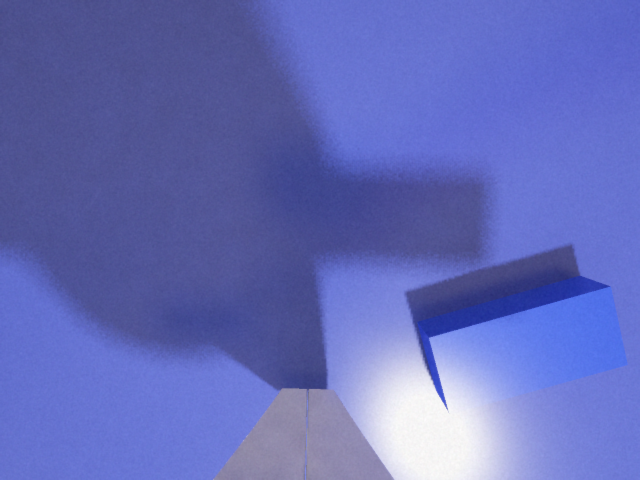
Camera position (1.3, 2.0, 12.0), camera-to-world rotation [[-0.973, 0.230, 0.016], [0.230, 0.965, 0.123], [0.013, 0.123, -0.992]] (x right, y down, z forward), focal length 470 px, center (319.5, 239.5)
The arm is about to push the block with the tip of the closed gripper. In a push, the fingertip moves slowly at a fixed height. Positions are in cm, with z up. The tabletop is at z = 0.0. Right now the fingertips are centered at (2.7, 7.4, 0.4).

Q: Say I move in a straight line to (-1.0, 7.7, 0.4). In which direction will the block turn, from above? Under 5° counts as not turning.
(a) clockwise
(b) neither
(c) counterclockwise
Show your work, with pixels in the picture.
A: The push goes from (307, 397) to (451, 378).
In the picture, it goes mostly right.
The center of mass is at (517, 342). Projected to the push's height, it's at (513, 339).
The push's line passes below the center of mass.
Pushing right, below the center of mass, turns it counterclockwise.
Answer: c

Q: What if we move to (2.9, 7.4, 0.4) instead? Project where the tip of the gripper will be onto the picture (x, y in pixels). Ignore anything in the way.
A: (301, 398)
